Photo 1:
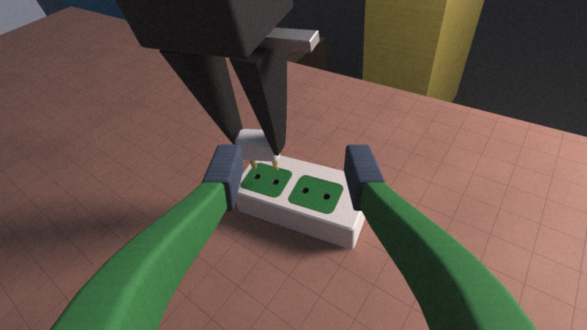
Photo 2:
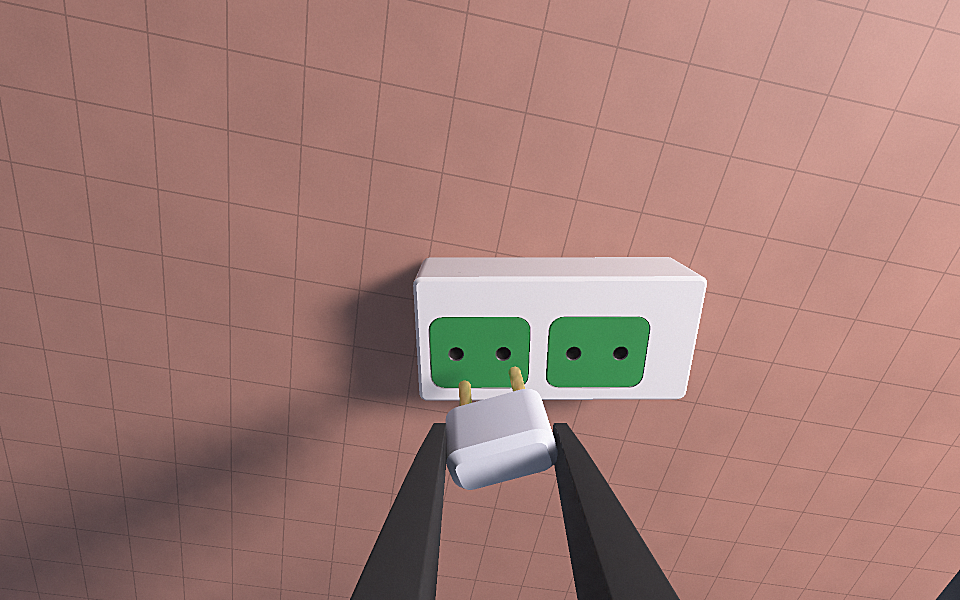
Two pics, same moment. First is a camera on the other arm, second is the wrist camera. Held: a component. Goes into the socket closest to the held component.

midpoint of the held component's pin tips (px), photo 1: (265, 168)
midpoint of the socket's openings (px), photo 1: (266, 179)
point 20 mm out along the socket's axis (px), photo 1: (261, 163)
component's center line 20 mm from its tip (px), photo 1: (261, 153)
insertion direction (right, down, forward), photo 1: [0.12, 0.68, 0.72]
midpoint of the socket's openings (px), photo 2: (479, 354)
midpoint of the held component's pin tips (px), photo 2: (489, 377)
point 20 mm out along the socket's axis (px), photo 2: (480, 380)
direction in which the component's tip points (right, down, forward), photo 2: [-0.08, -0.44, 0.89]
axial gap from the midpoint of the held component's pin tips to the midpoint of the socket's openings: 16.8 mm
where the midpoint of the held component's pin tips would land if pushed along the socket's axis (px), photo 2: (488, 356)
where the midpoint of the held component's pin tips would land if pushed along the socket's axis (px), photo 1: (269, 180)

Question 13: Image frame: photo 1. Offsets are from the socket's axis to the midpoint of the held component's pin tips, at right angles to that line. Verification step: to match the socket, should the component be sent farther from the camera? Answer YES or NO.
YES

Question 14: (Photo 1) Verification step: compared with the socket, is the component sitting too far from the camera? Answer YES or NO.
NO

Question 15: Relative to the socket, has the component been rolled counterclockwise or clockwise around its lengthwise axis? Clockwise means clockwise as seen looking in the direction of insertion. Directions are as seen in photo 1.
counterclockwise

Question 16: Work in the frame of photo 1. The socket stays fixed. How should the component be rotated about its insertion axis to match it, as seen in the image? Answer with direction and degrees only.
clockwise 16 degrees

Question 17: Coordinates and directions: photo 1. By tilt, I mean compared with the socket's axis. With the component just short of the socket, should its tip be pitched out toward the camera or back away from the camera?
Out toward the camera

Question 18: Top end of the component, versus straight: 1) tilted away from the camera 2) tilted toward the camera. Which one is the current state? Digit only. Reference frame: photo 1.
2

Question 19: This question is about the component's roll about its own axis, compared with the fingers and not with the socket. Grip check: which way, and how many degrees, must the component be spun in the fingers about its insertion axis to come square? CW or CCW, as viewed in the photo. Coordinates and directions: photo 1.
CW 16°

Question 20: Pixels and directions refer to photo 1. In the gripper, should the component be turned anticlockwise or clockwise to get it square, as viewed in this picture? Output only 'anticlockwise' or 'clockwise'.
clockwise

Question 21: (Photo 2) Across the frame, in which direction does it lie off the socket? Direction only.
right

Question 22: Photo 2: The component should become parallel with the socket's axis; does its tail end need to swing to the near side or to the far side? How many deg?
6° to the near side
